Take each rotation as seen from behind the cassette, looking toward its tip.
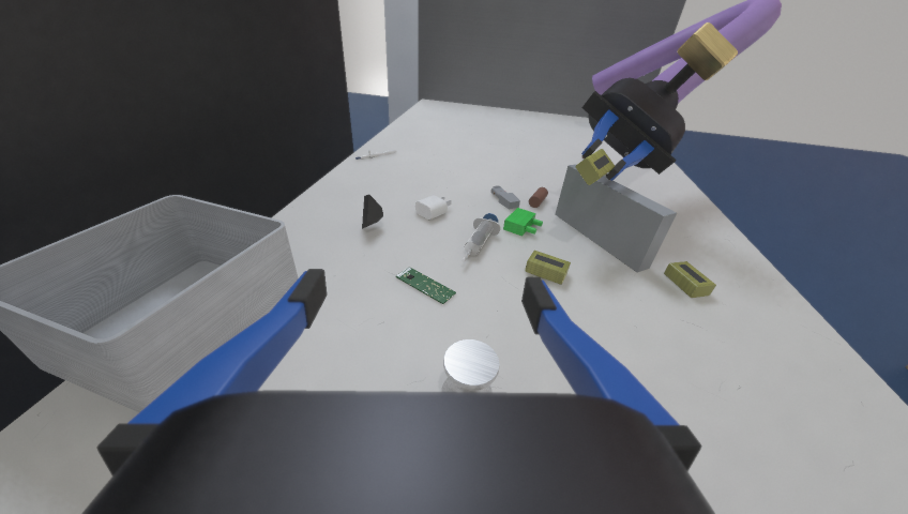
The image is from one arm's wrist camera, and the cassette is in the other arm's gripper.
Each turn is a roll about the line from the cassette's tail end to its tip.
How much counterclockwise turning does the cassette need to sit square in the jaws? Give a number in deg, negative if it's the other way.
-10
